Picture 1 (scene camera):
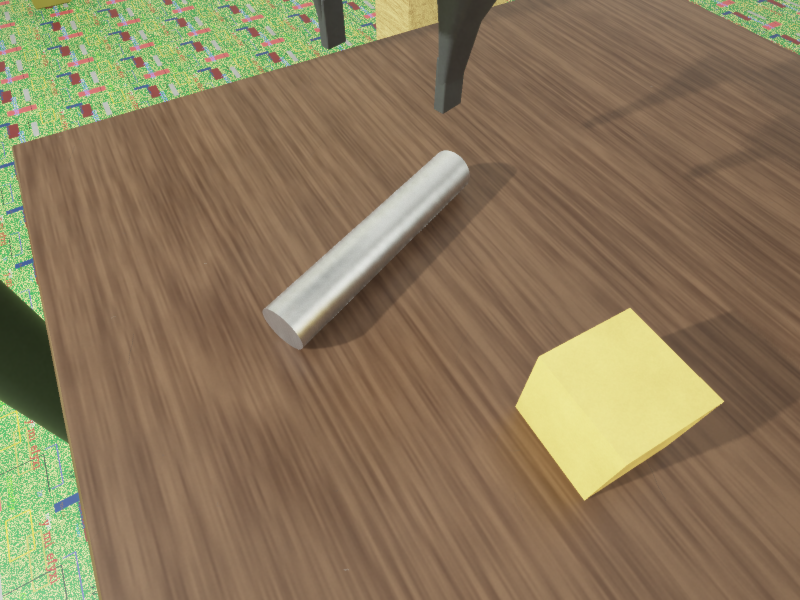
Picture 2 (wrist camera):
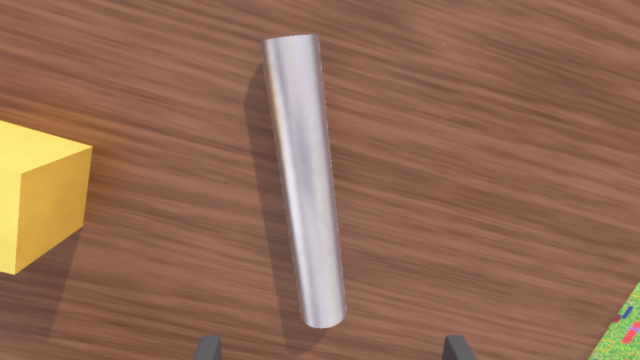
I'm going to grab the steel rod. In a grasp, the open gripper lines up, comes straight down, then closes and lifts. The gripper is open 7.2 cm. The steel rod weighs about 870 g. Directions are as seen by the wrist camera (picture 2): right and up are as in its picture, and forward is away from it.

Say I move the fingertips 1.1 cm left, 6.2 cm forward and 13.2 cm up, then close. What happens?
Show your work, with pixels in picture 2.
Open fingertips: (235, 24) and (378, 29)
Their height above the table: 1.1 cm
Way in: clear.
The fingers overlap it by 1.2 cm from their tips.
They meet a corner or a slope.
That's too steep for friction to hold.
Answer: It slips out as the fingers close.

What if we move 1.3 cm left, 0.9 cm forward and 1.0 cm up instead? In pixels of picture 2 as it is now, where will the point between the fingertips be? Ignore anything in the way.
(294, 309)
